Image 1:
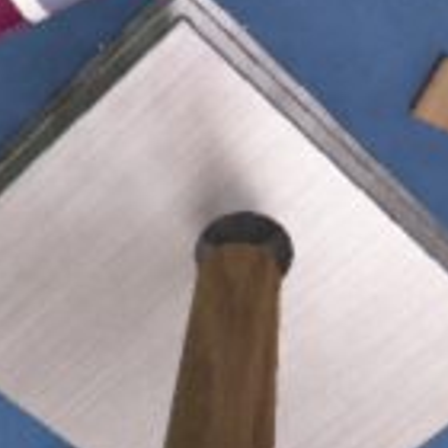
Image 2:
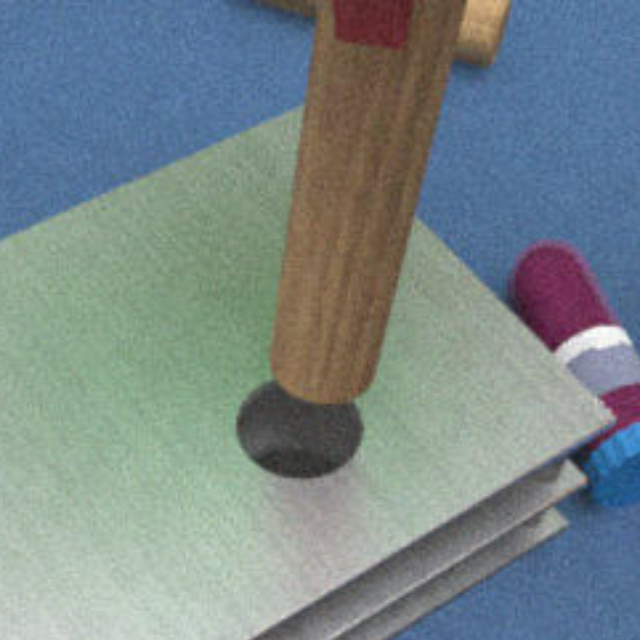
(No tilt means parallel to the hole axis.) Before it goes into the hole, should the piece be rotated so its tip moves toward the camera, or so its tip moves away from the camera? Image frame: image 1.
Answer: It should be rotated so its tip moves toward the camera.
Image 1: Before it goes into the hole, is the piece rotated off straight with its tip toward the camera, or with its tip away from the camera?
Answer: It's rotated with its tip away from the camera.
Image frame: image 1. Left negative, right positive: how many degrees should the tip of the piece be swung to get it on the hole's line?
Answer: -6.0°
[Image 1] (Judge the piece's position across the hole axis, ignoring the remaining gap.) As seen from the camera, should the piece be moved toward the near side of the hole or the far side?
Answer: far
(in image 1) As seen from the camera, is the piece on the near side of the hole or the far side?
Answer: near
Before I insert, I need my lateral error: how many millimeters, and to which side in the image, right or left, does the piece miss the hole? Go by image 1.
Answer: 1.5 mm, left
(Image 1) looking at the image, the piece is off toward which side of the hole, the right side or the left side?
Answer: the left side
